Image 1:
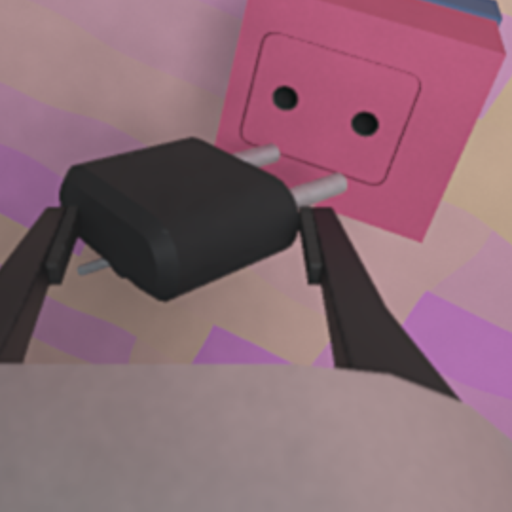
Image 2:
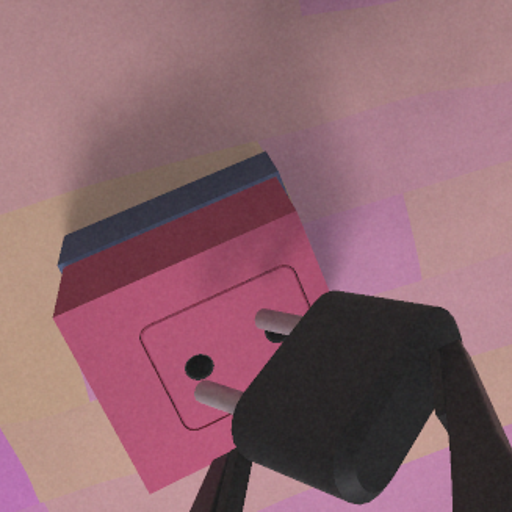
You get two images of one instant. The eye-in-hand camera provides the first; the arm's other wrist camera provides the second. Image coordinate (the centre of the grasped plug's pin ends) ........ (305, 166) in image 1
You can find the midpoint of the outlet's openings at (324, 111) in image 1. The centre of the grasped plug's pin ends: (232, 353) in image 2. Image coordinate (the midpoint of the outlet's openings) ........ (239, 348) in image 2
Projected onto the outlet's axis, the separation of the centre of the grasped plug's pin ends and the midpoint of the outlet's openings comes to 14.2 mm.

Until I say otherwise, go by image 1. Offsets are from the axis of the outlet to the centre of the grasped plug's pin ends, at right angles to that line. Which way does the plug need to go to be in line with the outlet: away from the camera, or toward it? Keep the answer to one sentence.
It needs to go toward the camera.

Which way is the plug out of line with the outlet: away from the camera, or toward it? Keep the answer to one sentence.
It is out of line away from the camera.

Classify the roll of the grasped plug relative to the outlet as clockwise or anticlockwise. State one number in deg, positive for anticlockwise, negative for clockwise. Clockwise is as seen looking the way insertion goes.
12

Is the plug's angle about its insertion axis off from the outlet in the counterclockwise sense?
Yes.

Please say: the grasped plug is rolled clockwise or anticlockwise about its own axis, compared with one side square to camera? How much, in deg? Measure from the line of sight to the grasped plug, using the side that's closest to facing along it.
clockwise, 33°

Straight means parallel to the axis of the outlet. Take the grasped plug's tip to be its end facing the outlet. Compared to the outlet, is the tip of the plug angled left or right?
Right.

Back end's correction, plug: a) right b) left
a
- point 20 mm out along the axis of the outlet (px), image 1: (308, 148)
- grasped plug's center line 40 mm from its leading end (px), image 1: (150, 217)
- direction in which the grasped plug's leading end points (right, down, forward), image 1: [0.75, -0.19, 0.63]
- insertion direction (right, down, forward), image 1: [0.30, -0.40, 0.87]
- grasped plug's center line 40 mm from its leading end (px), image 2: (372, 391)
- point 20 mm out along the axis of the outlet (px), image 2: (251, 396)
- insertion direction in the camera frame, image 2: [-0.29, -0.23, 0.93]
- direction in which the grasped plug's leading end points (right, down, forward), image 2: [-0.72, 0.03, 0.69]
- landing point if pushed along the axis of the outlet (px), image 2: (225, 322)
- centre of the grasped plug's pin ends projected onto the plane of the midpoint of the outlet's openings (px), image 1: (317, 139)
